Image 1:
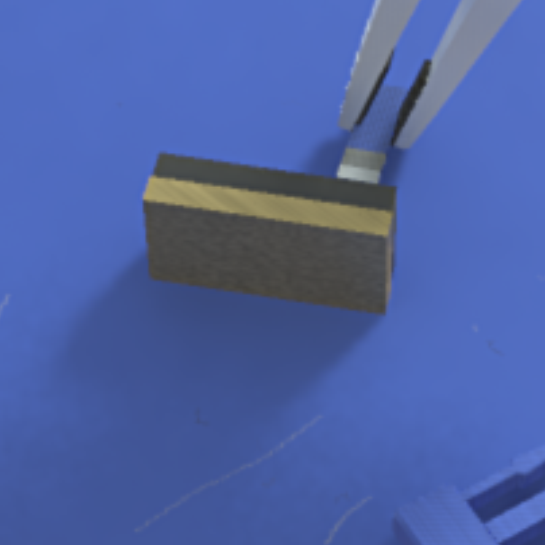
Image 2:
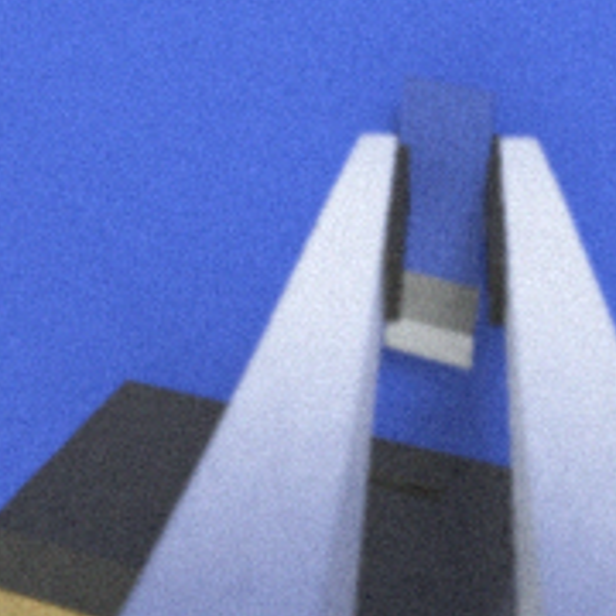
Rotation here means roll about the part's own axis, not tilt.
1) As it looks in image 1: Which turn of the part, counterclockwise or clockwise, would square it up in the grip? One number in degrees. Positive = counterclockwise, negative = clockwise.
-19.3

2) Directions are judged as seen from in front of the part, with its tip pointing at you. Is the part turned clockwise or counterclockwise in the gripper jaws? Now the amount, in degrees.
19.3 deg counterclockwise

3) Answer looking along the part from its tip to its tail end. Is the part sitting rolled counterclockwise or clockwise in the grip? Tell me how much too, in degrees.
19.3 deg counterclockwise
